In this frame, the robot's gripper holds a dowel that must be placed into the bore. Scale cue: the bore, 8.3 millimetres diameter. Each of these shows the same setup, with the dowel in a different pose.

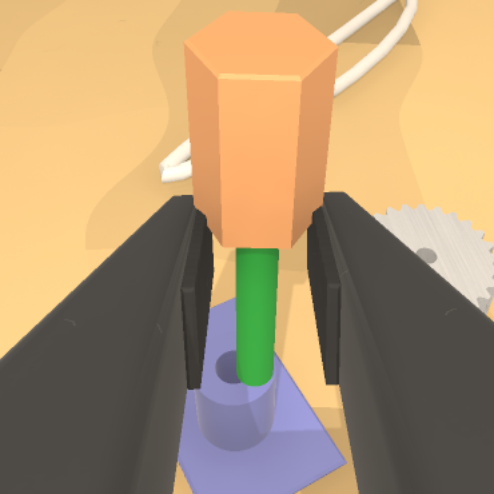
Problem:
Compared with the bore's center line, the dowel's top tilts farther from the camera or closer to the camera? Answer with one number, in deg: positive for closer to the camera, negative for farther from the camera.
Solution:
-3

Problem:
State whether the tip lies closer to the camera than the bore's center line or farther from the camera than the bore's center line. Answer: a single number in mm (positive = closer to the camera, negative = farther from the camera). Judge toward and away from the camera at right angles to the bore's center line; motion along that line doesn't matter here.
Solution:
5
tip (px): (254, 370)
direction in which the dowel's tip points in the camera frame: [-0.03, 0.76, 0.64]

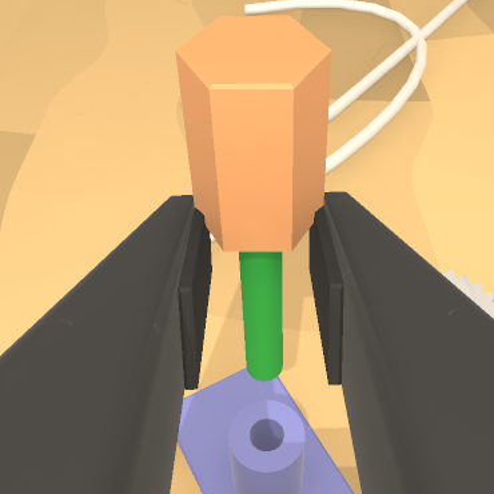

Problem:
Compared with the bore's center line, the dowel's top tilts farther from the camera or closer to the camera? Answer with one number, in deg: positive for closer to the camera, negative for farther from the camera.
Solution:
0

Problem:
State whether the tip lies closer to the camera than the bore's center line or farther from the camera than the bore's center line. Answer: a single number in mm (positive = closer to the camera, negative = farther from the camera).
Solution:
0
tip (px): (264, 365)
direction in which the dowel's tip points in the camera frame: [0.01, 0.74, 0.67]

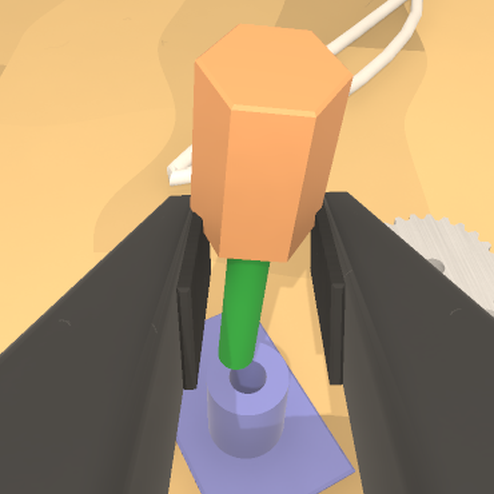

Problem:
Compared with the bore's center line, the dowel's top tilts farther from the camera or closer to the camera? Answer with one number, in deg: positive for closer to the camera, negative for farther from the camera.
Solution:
3

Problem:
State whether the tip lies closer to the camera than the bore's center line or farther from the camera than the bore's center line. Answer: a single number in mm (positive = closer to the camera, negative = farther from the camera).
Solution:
-1
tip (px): (236, 353)
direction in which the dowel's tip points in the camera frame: [-0.11, 0.68, 0.73]

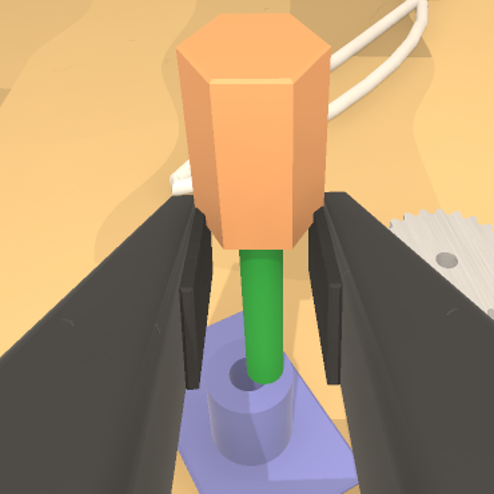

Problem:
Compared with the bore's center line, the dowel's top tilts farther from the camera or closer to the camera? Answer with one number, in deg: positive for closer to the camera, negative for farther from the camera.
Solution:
1

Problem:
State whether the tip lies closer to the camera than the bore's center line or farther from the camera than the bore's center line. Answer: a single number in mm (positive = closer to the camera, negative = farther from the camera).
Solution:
-1
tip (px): (265, 368)
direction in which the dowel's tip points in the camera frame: [0.01, 0.75, 0.66]

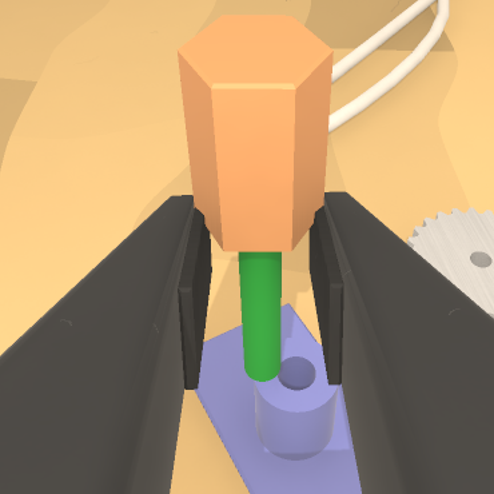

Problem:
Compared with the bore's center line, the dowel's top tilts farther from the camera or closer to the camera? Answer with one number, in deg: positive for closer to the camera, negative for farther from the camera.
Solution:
0

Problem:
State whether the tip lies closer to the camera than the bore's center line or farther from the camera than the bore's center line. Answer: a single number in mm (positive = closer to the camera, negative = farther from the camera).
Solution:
1
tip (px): (262, 365)
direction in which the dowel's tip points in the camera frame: [0.00, 0.74, 0.67]

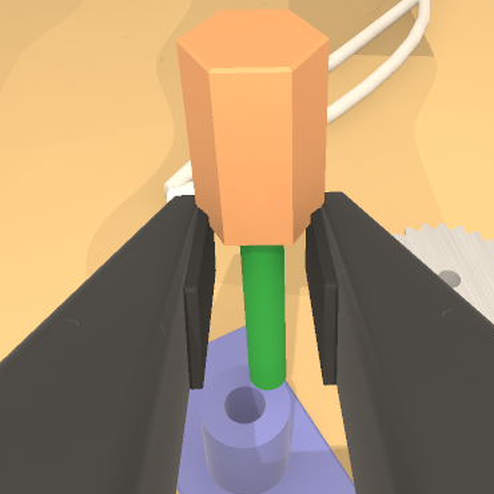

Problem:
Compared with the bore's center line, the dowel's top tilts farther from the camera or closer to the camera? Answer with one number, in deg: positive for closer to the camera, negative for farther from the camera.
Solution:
-4

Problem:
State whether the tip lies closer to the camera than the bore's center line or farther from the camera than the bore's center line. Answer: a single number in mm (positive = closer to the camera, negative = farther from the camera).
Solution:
-6
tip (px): (267, 374)
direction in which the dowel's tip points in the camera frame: [0.02, 0.78, 0.62]

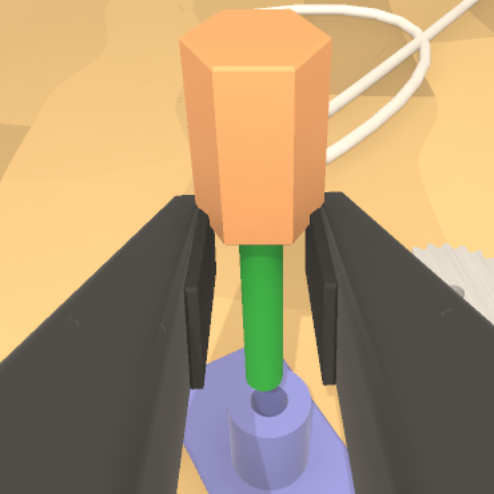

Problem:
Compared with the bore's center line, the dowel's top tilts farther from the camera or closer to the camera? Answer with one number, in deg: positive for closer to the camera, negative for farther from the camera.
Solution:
0

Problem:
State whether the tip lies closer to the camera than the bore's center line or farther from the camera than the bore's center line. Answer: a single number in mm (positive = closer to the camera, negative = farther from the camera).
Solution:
2
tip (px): (264, 375)
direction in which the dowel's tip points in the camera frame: [0.00, 0.79, 0.62]

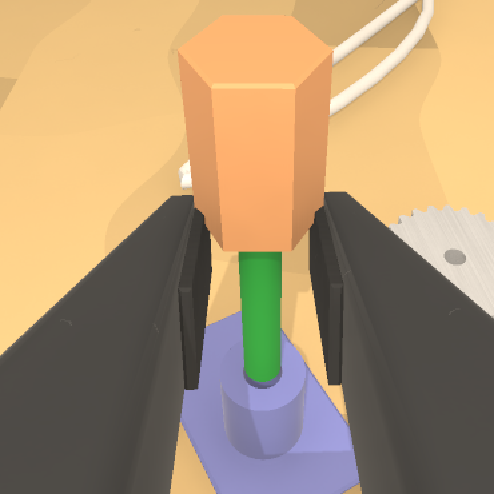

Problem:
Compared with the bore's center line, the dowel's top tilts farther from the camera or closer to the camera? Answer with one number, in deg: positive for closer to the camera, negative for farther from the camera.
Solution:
0

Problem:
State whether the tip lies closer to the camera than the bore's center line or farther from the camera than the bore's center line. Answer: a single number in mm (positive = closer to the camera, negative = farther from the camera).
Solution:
0
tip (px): (262, 365)
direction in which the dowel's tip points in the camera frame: [0.00, 0.74, 0.67]
